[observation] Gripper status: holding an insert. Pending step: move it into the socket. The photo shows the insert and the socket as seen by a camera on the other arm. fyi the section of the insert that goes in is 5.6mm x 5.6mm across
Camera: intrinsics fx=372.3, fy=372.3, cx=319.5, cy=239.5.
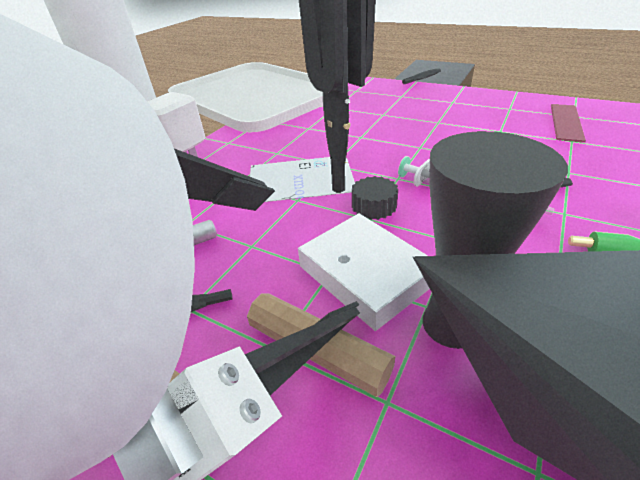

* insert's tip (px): (338, 189)
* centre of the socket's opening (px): (343, 258)
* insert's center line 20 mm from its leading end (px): (337, 146)
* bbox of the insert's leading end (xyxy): [332, 185, 345, 192]
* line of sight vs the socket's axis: 47°
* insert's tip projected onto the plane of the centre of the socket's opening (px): (341, 262)
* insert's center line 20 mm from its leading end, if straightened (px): (337, 146)

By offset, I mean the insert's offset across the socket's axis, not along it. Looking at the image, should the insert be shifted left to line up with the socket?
No

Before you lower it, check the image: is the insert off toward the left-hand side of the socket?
Yes

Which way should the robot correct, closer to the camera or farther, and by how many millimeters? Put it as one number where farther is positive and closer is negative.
+2.5 mm

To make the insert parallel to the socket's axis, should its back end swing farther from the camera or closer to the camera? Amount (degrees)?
0°
